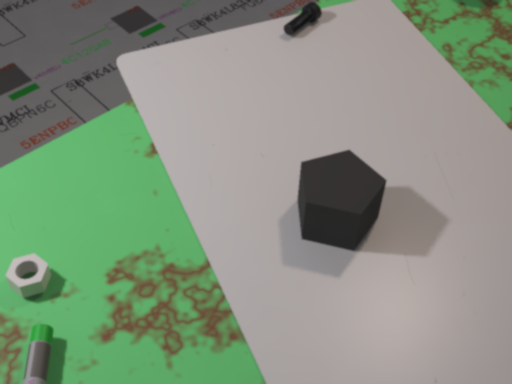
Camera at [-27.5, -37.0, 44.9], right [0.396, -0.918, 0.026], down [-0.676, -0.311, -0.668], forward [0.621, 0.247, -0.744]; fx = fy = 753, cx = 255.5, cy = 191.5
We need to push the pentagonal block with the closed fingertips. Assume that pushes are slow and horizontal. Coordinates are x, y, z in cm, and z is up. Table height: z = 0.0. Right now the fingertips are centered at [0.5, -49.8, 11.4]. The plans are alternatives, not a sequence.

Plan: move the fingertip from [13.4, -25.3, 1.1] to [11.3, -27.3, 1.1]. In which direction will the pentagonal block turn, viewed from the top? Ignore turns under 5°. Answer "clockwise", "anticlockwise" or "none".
none

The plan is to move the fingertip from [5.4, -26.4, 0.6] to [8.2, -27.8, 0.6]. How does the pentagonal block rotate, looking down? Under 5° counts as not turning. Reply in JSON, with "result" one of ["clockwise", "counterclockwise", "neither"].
{"result": "neither"}
